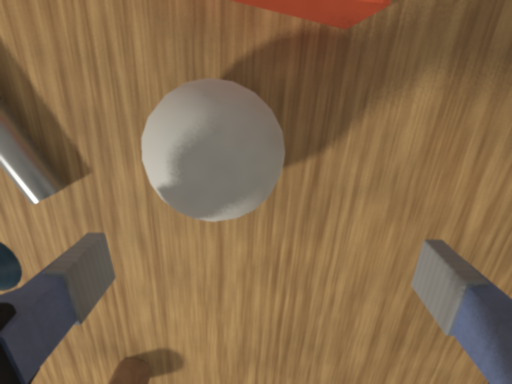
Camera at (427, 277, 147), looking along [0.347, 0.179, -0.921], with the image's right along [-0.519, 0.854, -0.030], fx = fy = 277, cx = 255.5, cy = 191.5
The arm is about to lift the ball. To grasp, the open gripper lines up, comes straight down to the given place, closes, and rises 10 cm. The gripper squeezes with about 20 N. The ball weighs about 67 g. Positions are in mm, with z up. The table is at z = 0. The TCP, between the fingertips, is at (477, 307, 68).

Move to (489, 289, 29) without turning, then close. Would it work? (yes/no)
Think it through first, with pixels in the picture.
Open fingertips: (109, 207) and (328, 211)
Their height above the table: 29 mm
Way in: clear.
The fingers overlap it by 23 mm from their tips.
They only catch its edge, so the first finger pushes it aside.
Answer: no

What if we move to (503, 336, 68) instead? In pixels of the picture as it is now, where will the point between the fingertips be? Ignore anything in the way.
(289, 337)
